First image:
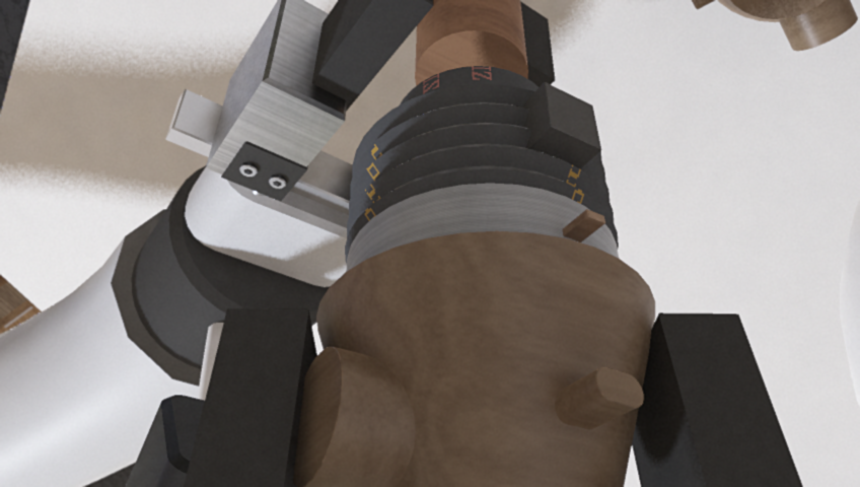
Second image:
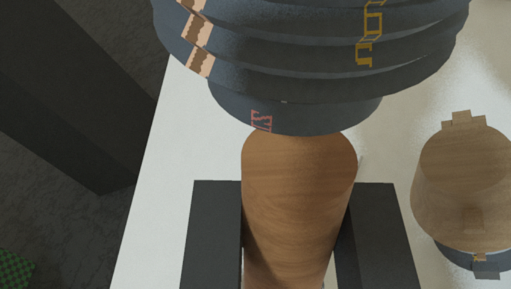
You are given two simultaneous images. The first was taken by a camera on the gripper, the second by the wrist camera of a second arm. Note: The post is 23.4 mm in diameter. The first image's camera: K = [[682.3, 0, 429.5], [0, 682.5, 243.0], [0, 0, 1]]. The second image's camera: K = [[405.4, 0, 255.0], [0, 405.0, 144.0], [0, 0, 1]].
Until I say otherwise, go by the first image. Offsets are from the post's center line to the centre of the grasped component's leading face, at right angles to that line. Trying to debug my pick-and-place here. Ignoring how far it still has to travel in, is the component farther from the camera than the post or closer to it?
Closer
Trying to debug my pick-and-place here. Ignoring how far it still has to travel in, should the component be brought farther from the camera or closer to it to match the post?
Farther
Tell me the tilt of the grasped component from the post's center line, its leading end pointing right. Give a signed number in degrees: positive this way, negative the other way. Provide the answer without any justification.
-0.6
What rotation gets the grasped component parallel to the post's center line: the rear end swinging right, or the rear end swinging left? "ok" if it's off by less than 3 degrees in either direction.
ok
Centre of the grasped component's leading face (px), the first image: (473, 128)
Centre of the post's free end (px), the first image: (471, 78)
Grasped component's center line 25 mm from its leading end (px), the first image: (479, 236)
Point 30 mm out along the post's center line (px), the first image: (475, 188)
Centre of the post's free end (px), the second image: (299, 156)
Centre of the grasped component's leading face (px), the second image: (294, 74)
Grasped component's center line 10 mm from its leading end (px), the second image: (300, 22)
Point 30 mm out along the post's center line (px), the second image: (317, 22)
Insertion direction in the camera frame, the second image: [-0.01, 0.68, 0.74]
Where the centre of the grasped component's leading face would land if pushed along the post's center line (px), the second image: (287, 146)
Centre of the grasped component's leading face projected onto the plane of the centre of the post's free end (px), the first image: (471, 64)
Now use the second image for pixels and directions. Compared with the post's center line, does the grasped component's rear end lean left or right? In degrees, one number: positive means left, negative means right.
-0.5
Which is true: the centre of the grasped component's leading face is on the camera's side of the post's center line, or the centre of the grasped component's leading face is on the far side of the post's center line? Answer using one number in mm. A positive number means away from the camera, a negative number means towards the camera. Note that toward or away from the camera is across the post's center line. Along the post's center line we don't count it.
2.4
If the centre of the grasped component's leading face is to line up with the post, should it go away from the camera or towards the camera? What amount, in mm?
2.4 mm towards
